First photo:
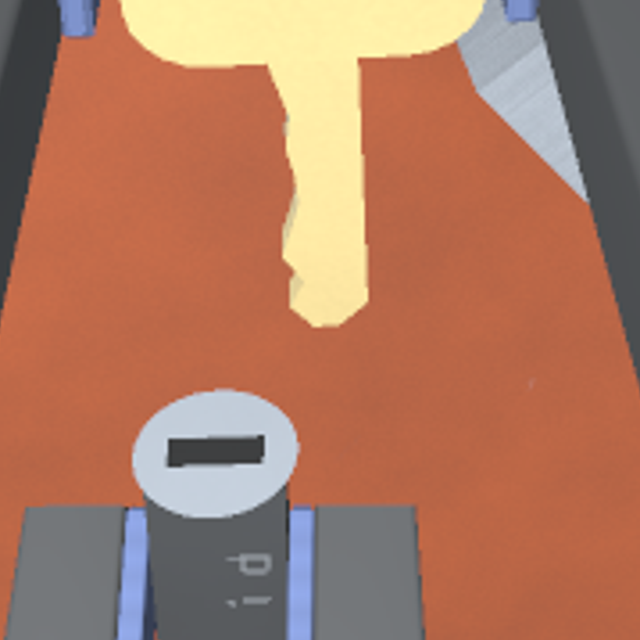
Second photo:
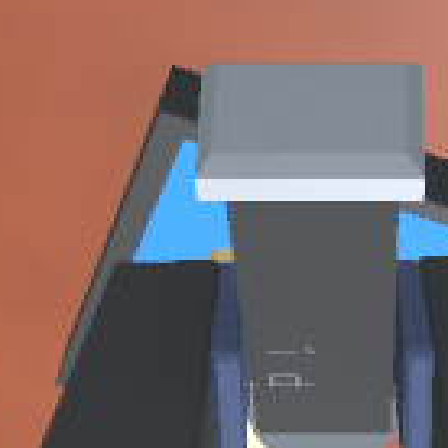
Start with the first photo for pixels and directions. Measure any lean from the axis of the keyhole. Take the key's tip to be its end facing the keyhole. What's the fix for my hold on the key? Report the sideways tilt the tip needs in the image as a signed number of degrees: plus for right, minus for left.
-2.1°

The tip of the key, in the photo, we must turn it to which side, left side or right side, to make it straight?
left

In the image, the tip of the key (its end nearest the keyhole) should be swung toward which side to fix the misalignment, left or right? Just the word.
left

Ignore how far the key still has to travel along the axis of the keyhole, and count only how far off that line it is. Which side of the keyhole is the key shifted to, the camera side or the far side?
The far side, 15.2 mm.

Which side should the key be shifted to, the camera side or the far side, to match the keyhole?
The camera side, 15.2 mm.

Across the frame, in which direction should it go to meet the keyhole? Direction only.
left

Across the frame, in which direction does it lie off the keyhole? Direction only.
right

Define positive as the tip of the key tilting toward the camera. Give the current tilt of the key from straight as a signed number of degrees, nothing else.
-10.0

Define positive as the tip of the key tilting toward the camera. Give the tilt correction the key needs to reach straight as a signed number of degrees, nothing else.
10.0
